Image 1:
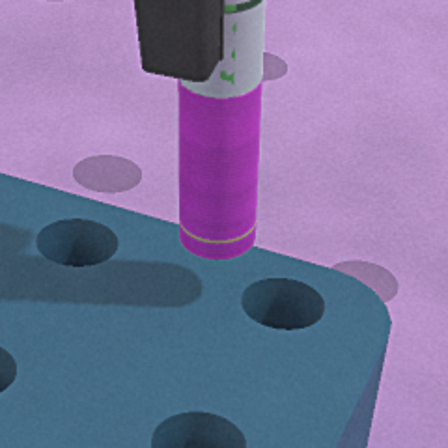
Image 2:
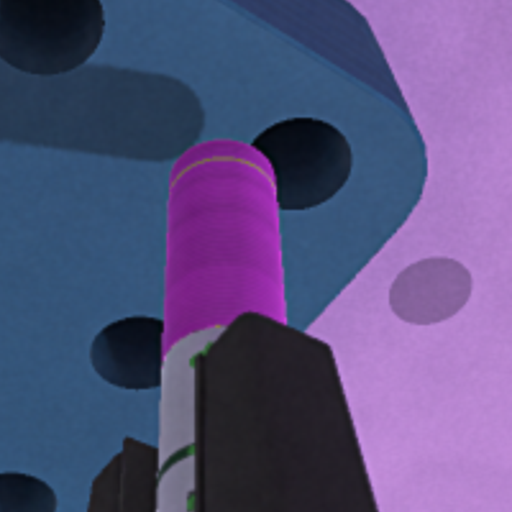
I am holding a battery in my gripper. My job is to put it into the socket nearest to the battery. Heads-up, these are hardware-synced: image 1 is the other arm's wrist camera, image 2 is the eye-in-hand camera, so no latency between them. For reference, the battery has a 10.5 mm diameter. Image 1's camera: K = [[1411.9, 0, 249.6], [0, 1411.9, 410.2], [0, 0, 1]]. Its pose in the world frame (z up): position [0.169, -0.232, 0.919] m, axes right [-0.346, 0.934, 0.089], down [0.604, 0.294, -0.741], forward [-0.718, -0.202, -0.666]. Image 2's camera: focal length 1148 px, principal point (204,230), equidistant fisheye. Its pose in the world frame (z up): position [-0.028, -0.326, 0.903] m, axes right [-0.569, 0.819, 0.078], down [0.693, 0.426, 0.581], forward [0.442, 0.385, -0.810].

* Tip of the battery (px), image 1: (217,236)
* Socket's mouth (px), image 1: (283,303)
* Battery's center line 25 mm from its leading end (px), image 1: (220,80)
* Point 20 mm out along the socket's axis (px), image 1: (299,182)
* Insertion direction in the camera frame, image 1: [-0.09, 0.74, 0.67]
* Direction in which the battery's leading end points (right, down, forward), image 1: [-0.03, 0.69, 0.73]
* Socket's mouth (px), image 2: (298,165)
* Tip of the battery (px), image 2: (222,180)
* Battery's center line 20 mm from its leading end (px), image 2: (224,321)
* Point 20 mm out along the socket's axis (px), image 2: (328,278)
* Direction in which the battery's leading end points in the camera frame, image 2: [0.00, -0.64, 0.77]
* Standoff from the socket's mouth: 9 mm
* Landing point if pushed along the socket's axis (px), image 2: (214,133)
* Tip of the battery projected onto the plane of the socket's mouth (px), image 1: (212,289)
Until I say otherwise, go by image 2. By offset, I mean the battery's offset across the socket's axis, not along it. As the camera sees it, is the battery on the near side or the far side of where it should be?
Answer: the near side
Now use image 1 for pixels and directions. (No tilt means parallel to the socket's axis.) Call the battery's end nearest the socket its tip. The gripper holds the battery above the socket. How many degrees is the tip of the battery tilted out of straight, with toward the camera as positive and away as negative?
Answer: -5.0°
